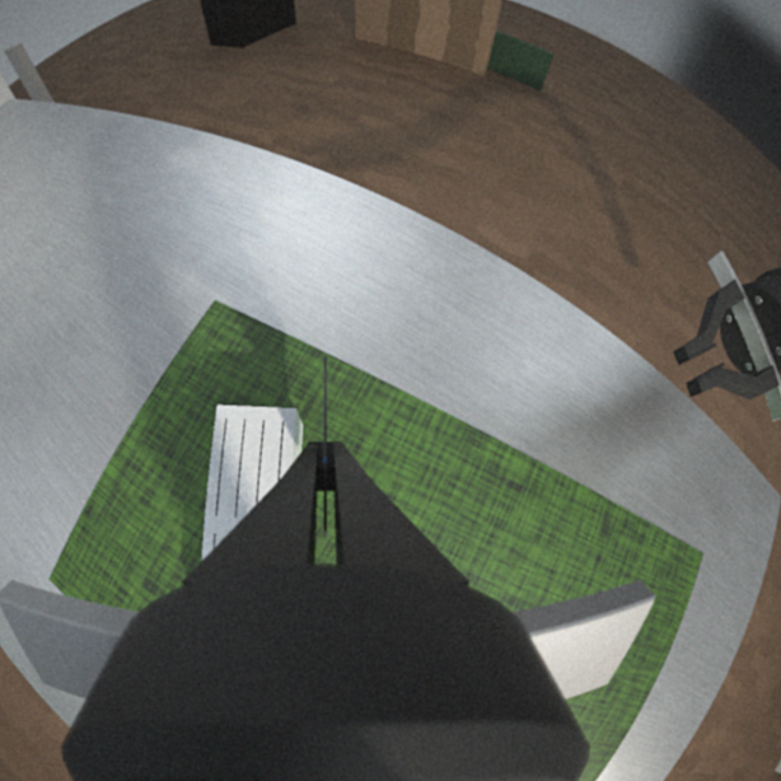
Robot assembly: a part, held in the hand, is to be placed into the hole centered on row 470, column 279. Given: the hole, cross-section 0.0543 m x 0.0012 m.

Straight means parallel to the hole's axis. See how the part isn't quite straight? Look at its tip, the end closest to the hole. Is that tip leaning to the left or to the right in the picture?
Left
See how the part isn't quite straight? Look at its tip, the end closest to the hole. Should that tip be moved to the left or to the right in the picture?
Right
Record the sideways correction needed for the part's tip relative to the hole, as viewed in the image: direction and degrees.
Right, 2°
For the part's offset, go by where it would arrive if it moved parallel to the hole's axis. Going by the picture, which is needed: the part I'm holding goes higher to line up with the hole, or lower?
lower
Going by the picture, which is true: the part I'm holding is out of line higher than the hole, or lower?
higher
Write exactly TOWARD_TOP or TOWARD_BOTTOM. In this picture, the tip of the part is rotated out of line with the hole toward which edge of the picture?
TOWARD_TOP
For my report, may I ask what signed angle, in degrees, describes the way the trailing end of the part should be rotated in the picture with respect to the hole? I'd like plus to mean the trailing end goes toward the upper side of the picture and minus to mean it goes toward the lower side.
+9°
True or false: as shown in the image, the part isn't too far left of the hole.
True
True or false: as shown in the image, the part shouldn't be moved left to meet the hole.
False
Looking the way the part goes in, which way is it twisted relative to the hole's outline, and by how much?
Counterclockwise, 3°
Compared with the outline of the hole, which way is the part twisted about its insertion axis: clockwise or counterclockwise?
It's twisted counterclockwise.
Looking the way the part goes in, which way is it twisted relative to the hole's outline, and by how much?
Counterclockwise, 3°
